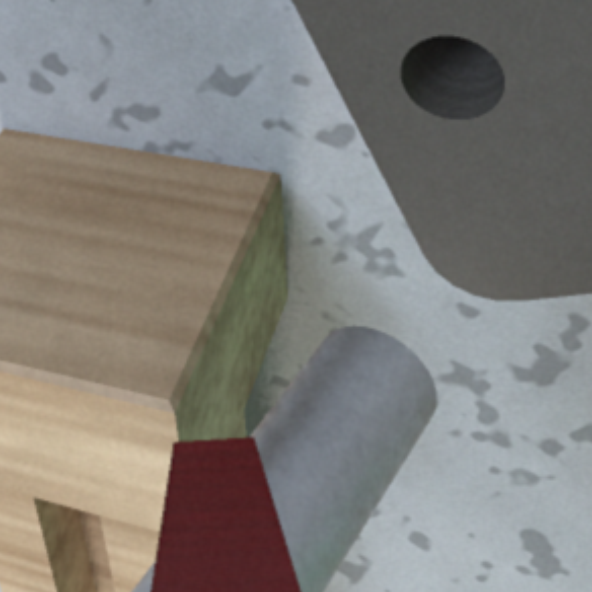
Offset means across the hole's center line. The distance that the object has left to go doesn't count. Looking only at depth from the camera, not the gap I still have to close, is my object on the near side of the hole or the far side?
It's on the far side.

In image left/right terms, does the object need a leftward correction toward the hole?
Yes

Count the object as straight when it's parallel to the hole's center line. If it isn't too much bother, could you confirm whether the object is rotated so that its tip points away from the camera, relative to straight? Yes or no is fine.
Yes

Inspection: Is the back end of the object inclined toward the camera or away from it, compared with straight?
The back end is inclined 3.7° toward the camera.

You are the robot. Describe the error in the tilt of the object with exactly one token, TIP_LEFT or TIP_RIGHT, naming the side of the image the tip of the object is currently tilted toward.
TIP_RIGHT

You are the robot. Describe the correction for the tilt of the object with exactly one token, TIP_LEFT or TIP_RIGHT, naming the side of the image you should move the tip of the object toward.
TIP_LEFT
